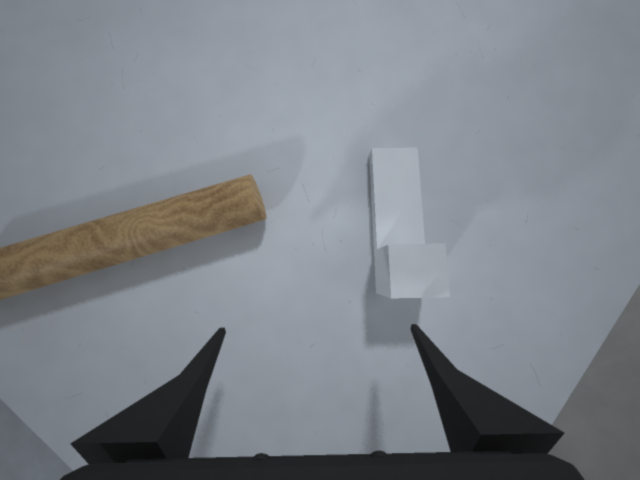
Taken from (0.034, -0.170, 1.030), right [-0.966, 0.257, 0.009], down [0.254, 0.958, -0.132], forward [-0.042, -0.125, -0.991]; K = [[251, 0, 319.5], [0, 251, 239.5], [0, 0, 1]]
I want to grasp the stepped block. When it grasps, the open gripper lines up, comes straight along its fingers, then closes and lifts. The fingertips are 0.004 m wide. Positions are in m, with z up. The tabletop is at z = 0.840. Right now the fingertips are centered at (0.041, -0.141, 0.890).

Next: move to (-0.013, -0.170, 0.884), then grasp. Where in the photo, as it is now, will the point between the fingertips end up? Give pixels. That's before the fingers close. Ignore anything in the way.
(395, 251)

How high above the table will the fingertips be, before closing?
0.044 m

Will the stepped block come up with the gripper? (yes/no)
no
